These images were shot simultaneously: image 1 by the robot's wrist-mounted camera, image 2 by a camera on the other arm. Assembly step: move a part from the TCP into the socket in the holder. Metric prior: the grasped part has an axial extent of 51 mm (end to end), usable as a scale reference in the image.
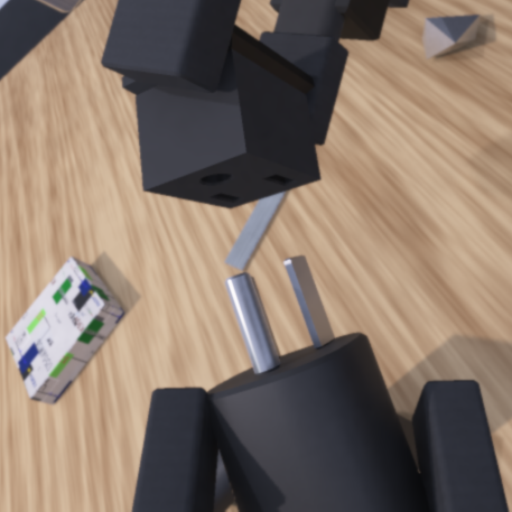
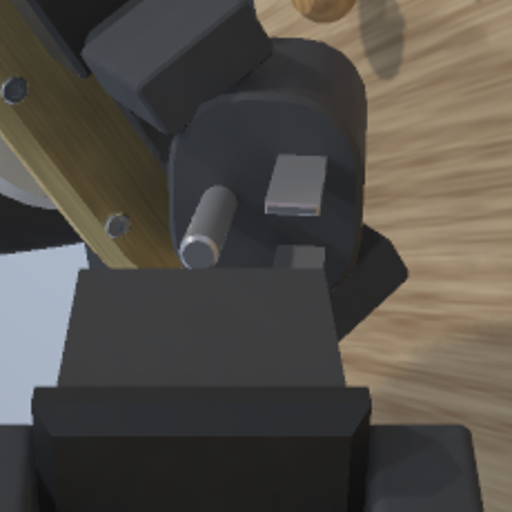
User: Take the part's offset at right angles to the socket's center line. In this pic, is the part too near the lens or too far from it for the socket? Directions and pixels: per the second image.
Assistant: Too near
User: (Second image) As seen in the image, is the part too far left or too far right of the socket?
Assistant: Too far right
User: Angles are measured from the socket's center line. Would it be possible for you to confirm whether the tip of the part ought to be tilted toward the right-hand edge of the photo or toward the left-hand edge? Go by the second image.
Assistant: It ought to be tilted toward the right-hand edge.
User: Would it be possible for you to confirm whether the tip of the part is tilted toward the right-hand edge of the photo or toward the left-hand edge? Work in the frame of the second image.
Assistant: It is tilted toward the left-hand edge.
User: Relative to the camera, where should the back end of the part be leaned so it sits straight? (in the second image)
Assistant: Toward the camera
